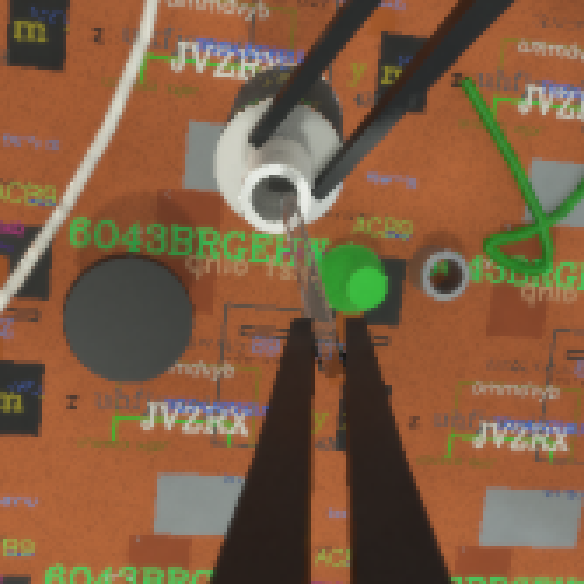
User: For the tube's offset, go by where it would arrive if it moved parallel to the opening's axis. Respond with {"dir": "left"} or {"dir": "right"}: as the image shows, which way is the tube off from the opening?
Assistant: {"dir": "right"}
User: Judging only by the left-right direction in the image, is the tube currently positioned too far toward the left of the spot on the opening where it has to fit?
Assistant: No
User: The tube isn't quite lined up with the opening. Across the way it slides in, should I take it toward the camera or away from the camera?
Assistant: away
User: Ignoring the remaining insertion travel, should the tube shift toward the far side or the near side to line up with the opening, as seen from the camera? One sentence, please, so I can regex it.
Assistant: It should shift toward the far side.
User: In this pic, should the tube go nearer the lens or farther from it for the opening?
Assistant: Farther
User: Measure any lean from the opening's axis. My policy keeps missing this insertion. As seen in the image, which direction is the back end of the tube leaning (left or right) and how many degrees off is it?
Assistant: Right, 6 degrees
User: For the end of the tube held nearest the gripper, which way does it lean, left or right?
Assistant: right
